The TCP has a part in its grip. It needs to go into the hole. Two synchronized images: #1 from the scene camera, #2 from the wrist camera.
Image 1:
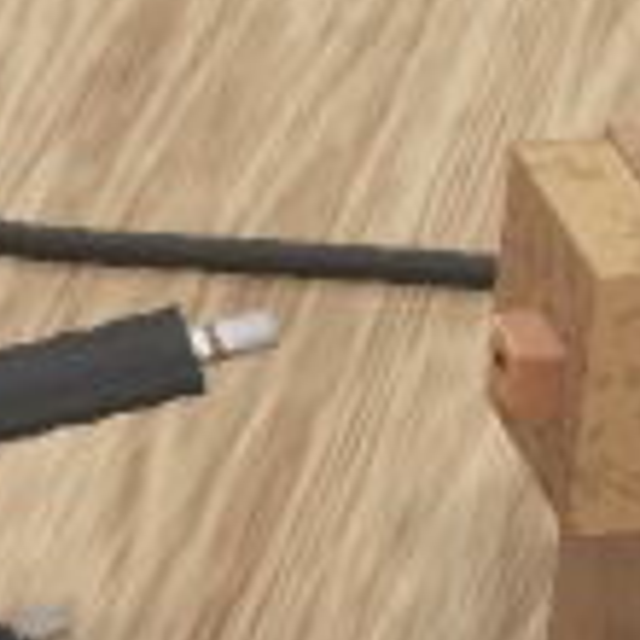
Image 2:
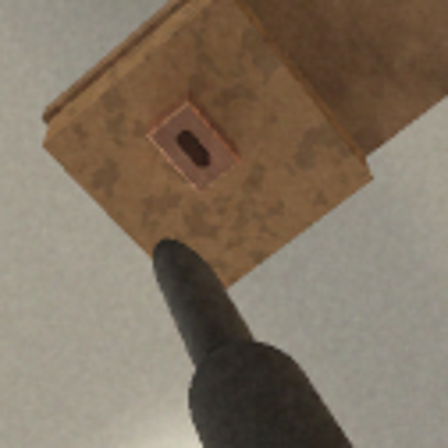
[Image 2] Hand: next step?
Swing the part's rear end 9° left and 7° to the far side, pivoting on its tip. Roll it 10° counterclockwise, as seen from its rear end. Move the part 1.5 mm right and 6.7 mm to the near side. Then push it straight in.
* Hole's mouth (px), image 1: (502, 365)
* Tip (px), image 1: (272, 328)
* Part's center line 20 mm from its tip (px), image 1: (119, 366)
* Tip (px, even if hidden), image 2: (183, 270)
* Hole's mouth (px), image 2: (194, 149)
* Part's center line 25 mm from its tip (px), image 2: (217, 336)
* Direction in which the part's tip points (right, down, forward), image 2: [-0.26, -0.44, 0.86]
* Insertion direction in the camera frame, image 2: [-0.09, -0.56, 0.82]
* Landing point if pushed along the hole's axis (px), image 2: (184, 190)
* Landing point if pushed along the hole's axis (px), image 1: (497, 312)

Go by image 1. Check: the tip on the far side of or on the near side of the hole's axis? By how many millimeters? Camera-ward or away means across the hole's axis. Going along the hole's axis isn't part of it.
0.8 mm to the far side
